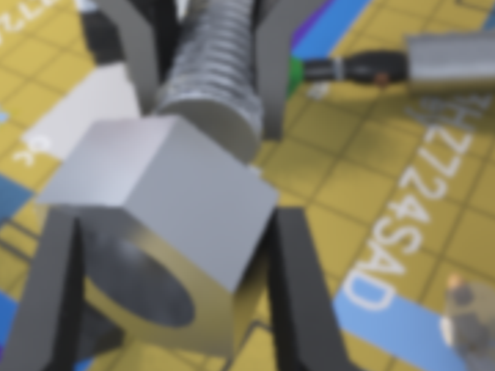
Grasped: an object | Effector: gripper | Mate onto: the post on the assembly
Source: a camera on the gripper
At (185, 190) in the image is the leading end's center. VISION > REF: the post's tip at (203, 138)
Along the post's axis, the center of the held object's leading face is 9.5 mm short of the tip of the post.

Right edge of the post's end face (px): (255, 152)
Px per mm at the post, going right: 5.9
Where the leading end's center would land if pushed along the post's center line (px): (196, 147)
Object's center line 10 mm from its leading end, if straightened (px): (173, 241)

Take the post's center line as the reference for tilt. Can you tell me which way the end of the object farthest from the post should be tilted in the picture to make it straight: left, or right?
Right

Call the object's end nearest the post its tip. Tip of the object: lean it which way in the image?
Left

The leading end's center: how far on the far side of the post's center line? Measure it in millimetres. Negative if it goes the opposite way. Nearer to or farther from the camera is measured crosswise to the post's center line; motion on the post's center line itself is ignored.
2.5

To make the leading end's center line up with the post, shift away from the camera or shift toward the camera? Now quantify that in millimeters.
2.5 mm toward

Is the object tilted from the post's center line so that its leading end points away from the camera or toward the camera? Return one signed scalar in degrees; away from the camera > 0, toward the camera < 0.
-11

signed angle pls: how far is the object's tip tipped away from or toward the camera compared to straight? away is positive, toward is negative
-11°
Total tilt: 18 deg
